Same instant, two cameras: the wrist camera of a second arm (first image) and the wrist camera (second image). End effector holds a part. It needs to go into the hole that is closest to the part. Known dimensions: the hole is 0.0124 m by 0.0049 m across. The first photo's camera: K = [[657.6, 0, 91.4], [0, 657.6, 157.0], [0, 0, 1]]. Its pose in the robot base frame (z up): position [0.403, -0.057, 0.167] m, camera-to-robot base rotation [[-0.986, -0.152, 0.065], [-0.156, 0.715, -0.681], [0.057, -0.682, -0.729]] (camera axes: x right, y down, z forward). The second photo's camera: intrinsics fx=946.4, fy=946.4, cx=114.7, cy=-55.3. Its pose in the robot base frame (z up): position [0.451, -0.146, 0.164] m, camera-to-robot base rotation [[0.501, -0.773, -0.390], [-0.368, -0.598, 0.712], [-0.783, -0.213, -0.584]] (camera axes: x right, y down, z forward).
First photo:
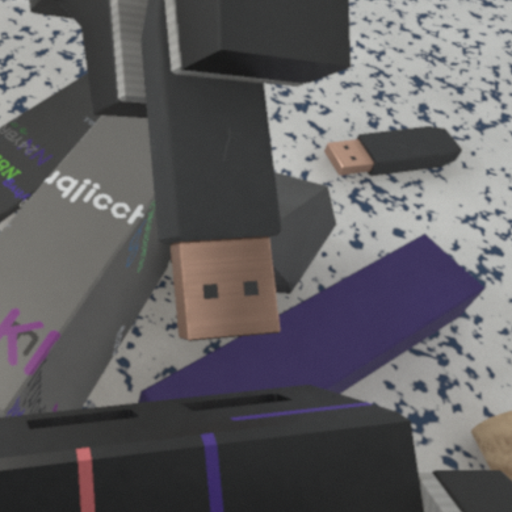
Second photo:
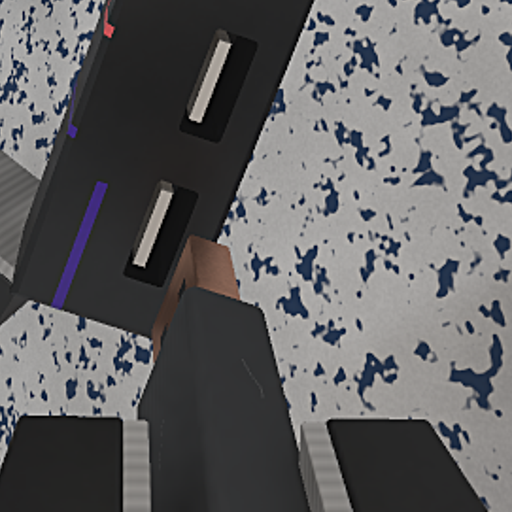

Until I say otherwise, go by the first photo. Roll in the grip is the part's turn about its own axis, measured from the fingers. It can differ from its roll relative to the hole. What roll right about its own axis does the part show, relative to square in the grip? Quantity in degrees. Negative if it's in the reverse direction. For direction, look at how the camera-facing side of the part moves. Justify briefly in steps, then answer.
Across its tip, its midline runs from (183, 339) to (273, 331)
Square in the fingers, that would run from (190, 341) to (264, 330)
So it's rolled about 19° left
Answer: -19
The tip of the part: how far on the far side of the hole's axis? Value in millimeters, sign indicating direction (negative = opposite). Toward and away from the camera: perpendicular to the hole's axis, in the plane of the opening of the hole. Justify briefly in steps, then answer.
The first photo: tip at (229, 335), hole at (236, 401)
The second photo: tip at (190, 289), hole at (160, 234)
Let g be the gap along the axis, d the offset away from the first photo's camera, and s the offset to the right in the first photo
s ≈ -0.1 mm
In the first photo it looks 7.8 mm out along the axis: 0.98 g + 0.19 d = 7.8
In the second photo it looks 2.7 mm across the axis (right is positive): 0.71 d - 0.7 s = 2.7
Solving: g = 7.2 mm, d = 3.7 mm
Answer: +3.7
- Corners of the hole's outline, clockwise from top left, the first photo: (180, 403), (276, 393), (294, 400), (192, 411)
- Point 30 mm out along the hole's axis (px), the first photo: (210, 153)
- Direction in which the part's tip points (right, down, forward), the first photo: [0.07, 0.98, -0.18]
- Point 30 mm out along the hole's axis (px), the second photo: (174, 416)
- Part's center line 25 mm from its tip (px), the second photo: (212, 461)
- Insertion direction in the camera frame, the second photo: [0.01, -0.19, 0.98]
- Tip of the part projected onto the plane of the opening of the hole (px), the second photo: (185, 253)
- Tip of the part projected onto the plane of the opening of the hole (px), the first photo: (235, 395)
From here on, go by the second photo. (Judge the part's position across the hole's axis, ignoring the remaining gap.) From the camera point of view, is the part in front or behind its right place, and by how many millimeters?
Behind, 2.6 mm
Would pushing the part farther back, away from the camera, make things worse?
Yes
